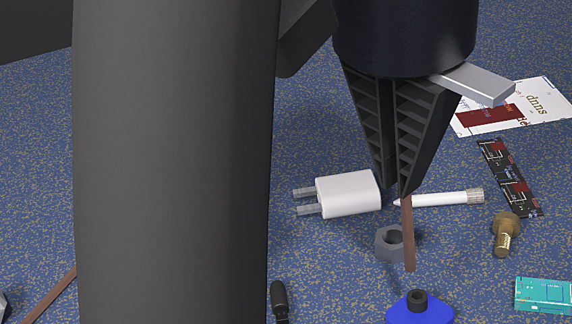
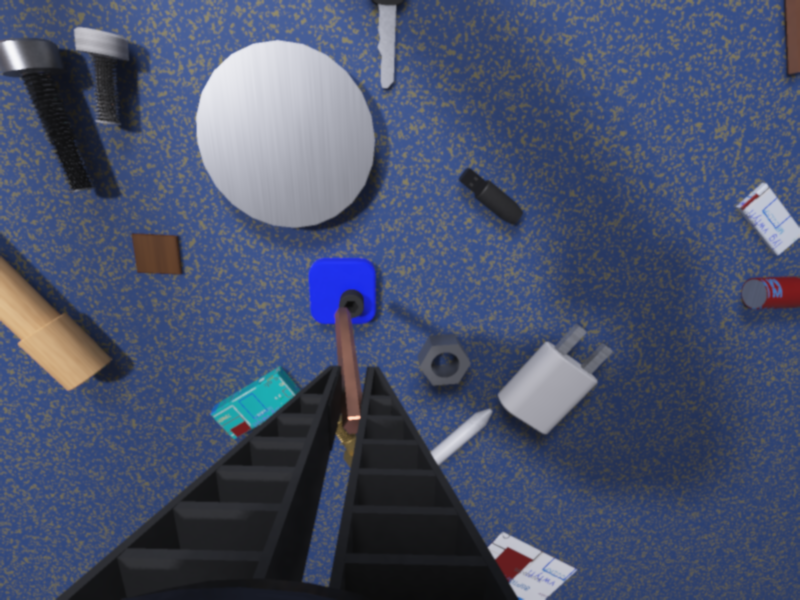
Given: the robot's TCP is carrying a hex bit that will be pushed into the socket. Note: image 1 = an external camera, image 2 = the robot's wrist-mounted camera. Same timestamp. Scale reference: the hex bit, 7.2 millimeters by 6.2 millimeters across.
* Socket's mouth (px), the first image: (417, 295)
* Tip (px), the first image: (410, 270)
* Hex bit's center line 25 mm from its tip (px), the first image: (408, 236)
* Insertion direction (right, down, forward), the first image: [0.10, 0.81, 0.58]
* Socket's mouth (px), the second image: (351, 307)
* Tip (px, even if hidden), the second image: (342, 313)
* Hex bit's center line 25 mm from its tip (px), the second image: (345, 340)
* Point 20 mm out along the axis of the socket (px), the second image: (349, 322)
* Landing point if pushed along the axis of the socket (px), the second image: (345, 290)
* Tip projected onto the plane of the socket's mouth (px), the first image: (411, 305)
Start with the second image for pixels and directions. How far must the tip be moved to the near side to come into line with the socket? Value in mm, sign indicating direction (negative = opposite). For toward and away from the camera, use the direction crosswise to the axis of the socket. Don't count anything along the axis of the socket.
-9
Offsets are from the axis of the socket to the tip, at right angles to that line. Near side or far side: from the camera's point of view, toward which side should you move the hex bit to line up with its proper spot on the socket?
Far side
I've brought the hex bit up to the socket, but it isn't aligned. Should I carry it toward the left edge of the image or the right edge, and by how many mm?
The right edge, 4 mm
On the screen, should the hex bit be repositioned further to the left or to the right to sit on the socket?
It should be repositioned further to the right.
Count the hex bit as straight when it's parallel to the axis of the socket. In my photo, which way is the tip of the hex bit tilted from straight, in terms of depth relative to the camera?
Toward the camera
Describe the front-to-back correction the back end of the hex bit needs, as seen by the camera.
Leaning toward the camera
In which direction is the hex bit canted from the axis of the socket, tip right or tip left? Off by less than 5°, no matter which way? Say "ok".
Left
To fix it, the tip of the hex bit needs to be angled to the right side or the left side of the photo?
It needs to be angled to the right side.
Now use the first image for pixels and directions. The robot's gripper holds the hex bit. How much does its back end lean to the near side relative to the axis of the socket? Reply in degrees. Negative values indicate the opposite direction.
-6
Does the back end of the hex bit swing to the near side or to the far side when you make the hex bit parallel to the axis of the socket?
Near side
